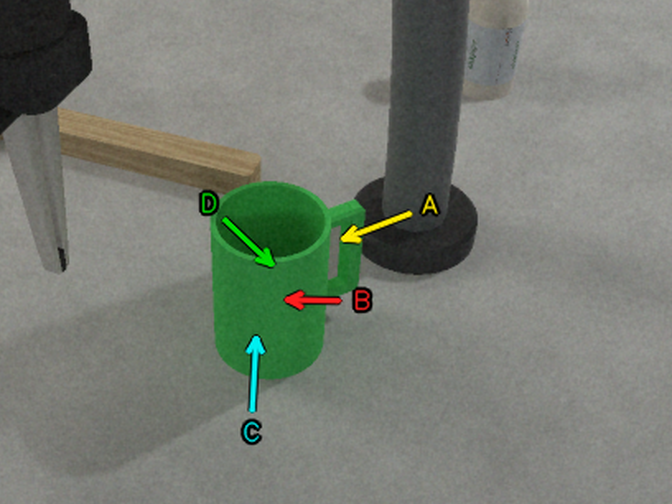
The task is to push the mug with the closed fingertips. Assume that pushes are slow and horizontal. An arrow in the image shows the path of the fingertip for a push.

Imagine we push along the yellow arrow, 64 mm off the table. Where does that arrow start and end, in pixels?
From (409, 213) to (344, 238)

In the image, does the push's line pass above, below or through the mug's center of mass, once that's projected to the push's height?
Through it

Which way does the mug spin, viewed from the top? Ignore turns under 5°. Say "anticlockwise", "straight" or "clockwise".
straight
